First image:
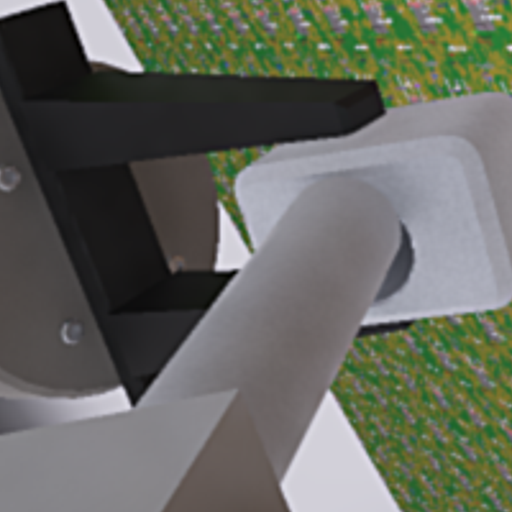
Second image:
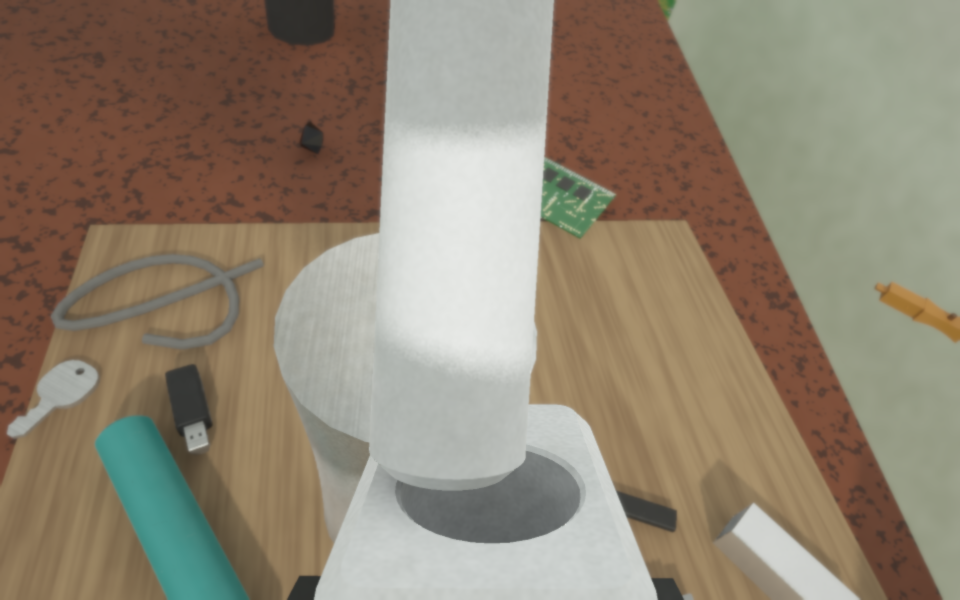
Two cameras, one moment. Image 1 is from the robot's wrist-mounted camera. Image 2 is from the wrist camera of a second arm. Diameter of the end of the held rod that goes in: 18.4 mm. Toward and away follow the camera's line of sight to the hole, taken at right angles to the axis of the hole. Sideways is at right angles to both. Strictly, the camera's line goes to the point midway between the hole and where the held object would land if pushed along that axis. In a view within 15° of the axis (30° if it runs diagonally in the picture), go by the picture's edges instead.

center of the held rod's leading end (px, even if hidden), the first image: [347, 223]
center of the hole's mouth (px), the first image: [352, 249]
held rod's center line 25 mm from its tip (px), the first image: [300, 299]
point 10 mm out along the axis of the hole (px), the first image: [325, 276]
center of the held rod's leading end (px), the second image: [447, 466]
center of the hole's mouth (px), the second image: [490, 483]
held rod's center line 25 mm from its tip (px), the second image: [458, 256]
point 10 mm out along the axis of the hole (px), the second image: [490, 403]
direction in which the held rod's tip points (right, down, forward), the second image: [-0.06, 1.00, 0.05]
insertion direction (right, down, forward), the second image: [0.00, 0.98, 0.21]
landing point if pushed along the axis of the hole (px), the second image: [447, 476]
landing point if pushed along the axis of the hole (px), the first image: [351, 220]

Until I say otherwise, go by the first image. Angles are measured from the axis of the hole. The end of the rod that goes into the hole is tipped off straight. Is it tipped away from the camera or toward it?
away

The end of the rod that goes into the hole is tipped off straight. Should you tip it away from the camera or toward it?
toward

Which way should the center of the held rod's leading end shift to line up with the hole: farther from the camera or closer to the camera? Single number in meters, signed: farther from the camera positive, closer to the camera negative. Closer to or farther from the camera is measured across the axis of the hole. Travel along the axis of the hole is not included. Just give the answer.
0.0040

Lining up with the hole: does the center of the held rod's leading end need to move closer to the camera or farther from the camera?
farther

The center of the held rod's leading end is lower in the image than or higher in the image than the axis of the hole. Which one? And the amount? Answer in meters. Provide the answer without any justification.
0.0036 m higher

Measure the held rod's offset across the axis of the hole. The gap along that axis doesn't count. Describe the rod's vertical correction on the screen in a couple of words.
Move it down

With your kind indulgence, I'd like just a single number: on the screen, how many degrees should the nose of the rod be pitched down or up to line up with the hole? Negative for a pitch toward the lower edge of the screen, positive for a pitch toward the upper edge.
-8°

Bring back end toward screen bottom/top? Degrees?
Toward screen top, 8°
